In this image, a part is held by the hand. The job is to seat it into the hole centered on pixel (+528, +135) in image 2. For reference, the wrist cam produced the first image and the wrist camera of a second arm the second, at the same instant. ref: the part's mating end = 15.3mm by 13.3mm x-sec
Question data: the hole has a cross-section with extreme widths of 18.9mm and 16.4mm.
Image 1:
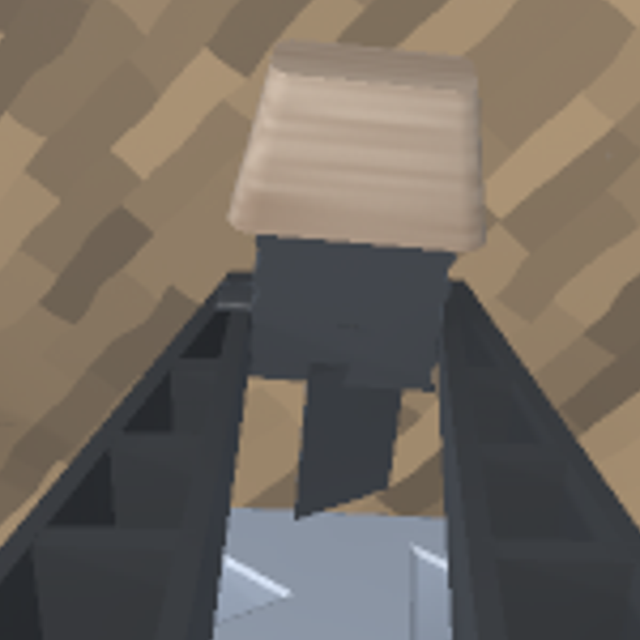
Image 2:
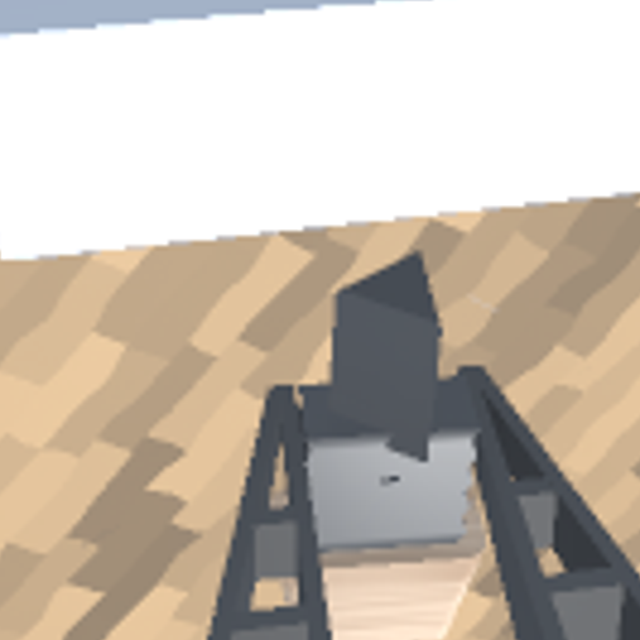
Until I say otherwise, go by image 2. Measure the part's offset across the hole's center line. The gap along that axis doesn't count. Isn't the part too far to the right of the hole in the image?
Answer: No
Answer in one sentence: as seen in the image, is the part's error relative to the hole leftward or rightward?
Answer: Its error is leftward.
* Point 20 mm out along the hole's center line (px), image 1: x=208, y=496
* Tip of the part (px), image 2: x=399, y=286
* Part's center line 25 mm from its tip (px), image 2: x=386, y=421
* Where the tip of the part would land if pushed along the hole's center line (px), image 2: x=400, y=145
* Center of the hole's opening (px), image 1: x=212, y=589
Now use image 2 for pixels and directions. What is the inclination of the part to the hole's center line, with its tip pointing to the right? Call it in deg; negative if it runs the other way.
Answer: 4
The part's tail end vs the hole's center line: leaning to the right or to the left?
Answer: Left
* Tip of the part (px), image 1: x=327, y=485
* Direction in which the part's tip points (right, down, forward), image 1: [-0.11, 0.89, 0.45]
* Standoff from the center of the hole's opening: 22.7 mm
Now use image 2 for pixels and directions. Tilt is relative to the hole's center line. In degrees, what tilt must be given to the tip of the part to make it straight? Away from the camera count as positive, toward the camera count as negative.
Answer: +2°
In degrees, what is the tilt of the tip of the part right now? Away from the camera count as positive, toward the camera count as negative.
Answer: -2°
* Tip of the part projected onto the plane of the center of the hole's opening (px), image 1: x=324, y=591
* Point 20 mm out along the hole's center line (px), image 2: x=523, y=260
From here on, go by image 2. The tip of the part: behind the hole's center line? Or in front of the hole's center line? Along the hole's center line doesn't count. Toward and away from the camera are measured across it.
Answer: In front
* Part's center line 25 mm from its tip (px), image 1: x=343, y=344
